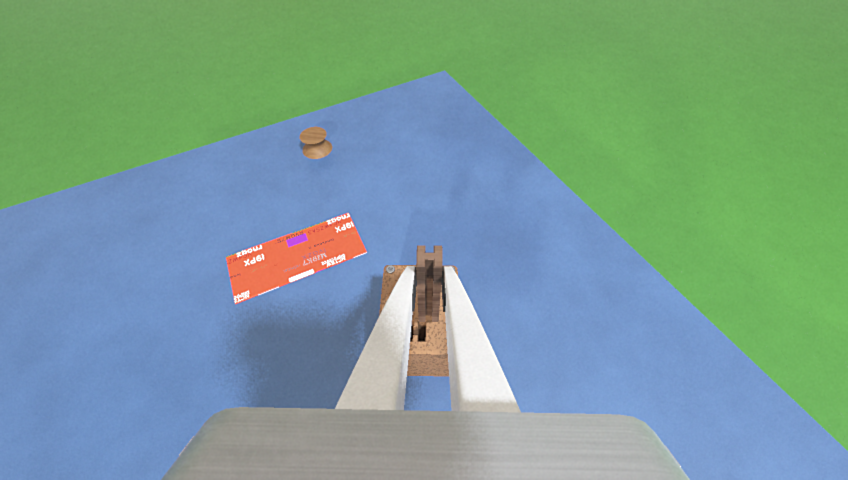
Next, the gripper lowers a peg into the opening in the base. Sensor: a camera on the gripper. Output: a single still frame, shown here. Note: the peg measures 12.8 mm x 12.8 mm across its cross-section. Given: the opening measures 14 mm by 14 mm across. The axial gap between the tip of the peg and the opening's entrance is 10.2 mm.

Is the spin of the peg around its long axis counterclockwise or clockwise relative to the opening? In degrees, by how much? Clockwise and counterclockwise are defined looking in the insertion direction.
0 degrees

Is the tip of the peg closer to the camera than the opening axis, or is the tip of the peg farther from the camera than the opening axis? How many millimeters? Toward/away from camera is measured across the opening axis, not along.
Farther, 8 mm

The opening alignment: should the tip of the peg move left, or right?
Left

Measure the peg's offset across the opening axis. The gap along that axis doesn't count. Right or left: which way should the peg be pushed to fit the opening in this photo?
It should be pushed to the left.

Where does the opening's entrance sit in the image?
[415, 330]

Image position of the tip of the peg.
[428, 313]

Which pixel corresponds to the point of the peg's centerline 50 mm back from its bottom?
[429, 275]

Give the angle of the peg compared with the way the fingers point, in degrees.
52 degrees

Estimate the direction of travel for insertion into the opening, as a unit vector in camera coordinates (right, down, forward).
[0.01, 0.57, 0.82]

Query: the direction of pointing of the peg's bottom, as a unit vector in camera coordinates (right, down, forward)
[0.01, 0.57, 0.82]
